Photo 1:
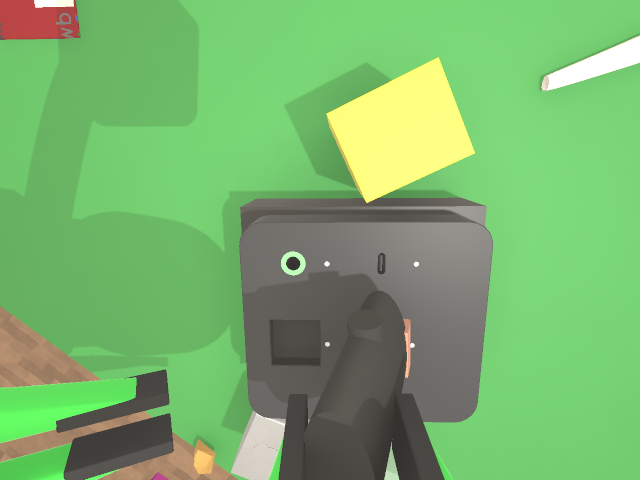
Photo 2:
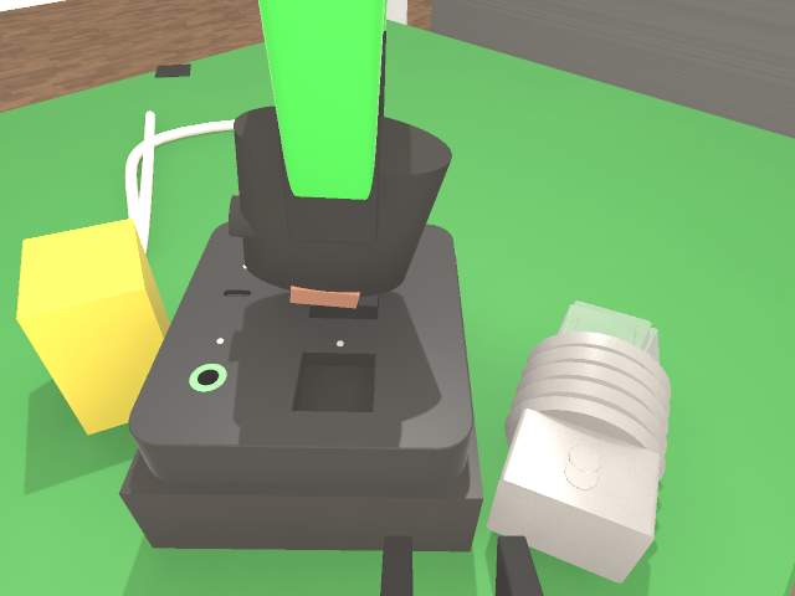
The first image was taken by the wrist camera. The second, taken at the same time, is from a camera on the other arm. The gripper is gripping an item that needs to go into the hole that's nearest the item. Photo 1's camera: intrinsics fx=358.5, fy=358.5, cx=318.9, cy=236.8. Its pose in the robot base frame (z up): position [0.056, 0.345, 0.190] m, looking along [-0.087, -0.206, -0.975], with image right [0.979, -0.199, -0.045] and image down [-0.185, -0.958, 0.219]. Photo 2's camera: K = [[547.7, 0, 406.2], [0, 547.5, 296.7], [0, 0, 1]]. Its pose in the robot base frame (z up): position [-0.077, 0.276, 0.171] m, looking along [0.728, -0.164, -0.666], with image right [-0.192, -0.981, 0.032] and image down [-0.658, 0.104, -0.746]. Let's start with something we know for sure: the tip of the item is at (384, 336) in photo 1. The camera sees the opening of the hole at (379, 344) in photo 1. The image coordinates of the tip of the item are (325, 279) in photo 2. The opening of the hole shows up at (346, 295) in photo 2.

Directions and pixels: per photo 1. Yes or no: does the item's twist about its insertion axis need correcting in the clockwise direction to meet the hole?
Yes
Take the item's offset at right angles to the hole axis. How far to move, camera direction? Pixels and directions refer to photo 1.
6.1 mm away from the camera.
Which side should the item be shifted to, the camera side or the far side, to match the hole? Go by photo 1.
The far side, 6.1 mm.
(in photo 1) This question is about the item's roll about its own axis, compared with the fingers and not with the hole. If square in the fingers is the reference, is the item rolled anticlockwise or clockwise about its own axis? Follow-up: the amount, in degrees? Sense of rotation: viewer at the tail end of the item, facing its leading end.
anticlockwise, 5°
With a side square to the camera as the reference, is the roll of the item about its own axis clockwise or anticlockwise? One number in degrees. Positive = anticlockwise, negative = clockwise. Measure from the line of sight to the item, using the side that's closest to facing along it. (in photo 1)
15
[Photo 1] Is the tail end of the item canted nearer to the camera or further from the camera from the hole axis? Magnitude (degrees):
further, 6°
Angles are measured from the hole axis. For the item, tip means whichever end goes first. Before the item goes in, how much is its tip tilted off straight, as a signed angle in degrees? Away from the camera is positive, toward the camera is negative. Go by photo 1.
-6°
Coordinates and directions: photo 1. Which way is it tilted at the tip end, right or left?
right
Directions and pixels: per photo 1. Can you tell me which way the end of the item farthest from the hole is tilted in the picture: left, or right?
Left
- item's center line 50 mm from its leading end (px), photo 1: (351, 445)
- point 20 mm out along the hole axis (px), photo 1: (385, 372)
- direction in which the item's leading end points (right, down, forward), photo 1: [0.35, -0.38, 0.86]
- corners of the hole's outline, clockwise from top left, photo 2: (317, 274), (379, 276), (376, 318), (309, 317)
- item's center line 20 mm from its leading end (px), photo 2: (330, 244)
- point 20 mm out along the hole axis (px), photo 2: (343, 246)
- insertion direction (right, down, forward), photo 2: [-0.03, 0.75, 0.67]
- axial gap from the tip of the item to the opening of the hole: 5.6 mm
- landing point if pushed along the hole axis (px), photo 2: (326, 292)
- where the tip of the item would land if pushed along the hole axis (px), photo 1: (383, 330)
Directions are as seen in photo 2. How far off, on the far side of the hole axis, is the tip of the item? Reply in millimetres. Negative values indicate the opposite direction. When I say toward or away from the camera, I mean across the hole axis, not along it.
2.4
